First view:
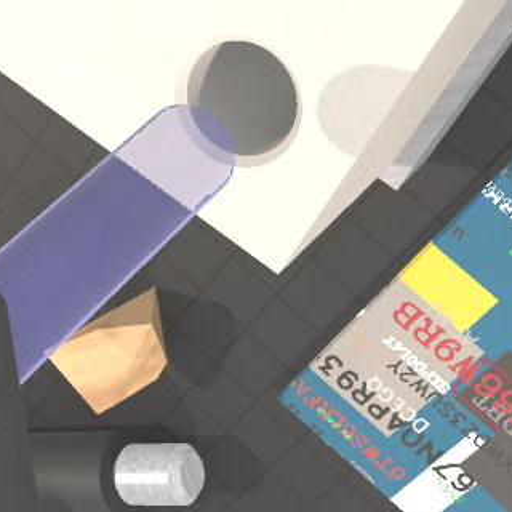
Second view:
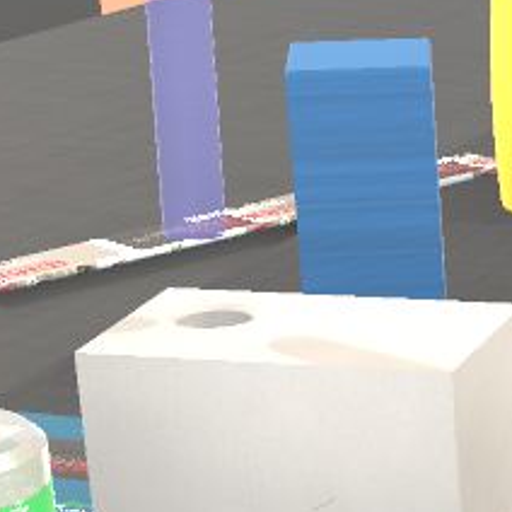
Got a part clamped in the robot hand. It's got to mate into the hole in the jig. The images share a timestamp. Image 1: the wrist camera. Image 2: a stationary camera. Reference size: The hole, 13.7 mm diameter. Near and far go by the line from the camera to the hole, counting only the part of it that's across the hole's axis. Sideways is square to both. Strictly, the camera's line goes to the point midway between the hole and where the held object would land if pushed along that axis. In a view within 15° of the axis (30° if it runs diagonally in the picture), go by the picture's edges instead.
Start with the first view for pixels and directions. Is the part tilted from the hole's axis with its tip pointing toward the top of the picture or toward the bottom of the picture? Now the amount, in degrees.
Up, 3 deg
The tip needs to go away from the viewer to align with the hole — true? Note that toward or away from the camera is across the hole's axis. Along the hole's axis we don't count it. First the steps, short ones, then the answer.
The first view: tip at x=194, y=146, hole at x=236, y=102
The second view: tip at x=195, y=236, hole at x=214, y=315
Let g be the gap along the axis, d the offset away from the first view's camera, and s the offset downward in the first view
s ≈ 1.0 mm
In the first view it looks 6.1 mm out along the axis: 0.54 g + 0.84 d = 6.1
In the second view it looks 13.5 mm out along the axis: 0.96 g + 0.19 d + 0.18 s = 13.5
Solving: g = 14.3 mm, d = -1.9 mm
Answer: Yes
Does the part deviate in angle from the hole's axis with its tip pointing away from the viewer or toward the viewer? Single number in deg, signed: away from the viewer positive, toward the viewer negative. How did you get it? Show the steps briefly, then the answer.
If it were straight, the part would be seen about 35° from end-on
It's seen about 41° from end-on
Its rear end leans 41 - 35 = 6° away from the viewer, so its tip points toward the viewer
Answer: -6
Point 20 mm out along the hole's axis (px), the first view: x=150, y=168
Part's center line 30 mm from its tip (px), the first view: x=37, y=290
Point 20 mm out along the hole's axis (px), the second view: x=203, y=200
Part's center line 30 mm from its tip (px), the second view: x=182, y=55
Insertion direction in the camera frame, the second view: [0.01, 0.90, 0.43]
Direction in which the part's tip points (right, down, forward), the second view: [0.01, 0.95, 0.32]
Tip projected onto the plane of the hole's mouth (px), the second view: x=203, y=317
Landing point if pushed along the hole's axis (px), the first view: x=252, y=101
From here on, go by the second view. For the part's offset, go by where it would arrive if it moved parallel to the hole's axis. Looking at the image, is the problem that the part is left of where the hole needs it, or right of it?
It's left of it.
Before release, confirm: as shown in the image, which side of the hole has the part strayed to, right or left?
Left
